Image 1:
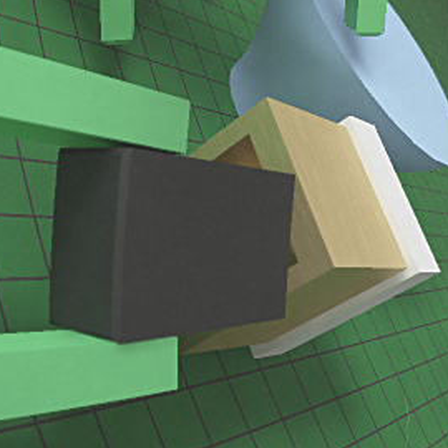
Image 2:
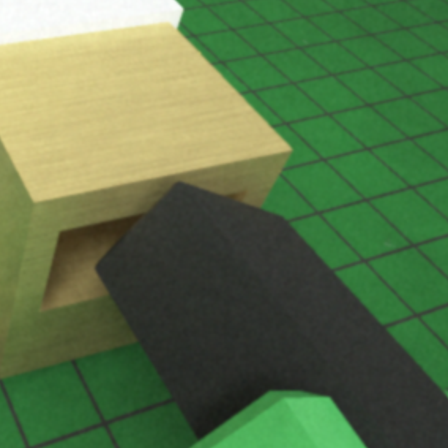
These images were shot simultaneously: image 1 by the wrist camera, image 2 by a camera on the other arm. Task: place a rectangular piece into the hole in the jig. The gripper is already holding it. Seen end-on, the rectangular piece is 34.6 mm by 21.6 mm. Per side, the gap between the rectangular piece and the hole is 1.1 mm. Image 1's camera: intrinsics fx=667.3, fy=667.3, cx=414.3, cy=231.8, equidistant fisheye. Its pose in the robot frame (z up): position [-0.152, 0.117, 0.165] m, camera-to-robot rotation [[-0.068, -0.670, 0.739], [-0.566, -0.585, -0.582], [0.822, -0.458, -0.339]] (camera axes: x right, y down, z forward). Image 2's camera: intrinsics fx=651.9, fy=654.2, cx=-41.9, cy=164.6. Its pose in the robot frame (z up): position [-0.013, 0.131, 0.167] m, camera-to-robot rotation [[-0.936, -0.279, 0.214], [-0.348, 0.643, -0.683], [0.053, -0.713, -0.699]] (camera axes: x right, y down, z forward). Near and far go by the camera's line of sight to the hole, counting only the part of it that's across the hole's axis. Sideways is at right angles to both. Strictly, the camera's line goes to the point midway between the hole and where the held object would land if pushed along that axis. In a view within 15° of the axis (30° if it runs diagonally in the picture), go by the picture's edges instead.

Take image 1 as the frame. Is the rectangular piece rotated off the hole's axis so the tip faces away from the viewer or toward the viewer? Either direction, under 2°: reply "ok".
ok
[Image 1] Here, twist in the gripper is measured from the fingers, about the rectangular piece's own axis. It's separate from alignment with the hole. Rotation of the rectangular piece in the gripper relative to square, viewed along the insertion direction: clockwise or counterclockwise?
Clockwise
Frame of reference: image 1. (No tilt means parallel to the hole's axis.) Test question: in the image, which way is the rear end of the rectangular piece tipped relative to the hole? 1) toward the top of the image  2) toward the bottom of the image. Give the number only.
2
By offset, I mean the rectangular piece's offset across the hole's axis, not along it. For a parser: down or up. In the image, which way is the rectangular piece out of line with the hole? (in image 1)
down
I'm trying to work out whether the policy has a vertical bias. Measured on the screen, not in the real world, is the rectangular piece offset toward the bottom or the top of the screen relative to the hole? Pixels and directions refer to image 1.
Bottom
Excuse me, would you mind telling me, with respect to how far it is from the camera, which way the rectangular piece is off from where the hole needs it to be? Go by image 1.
Too near the camera
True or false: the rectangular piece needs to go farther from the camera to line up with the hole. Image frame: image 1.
True
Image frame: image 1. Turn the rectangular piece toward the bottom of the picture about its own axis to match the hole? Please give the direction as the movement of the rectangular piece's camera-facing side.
no
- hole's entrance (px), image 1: [238, 218]
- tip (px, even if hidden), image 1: [256, 242]
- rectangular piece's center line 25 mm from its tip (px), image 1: [189, 242]
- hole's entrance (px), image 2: [140, 253]
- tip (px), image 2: [189, 236]
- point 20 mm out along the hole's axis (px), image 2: [199, 347]
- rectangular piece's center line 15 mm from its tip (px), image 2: [240, 302]
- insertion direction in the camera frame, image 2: [-0.30, -0.68, 0.67]
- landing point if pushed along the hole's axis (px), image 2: [186, 232]
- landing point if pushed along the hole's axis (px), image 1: [258, 243]
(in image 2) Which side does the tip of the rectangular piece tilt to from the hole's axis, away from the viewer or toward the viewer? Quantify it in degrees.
1.3° toward
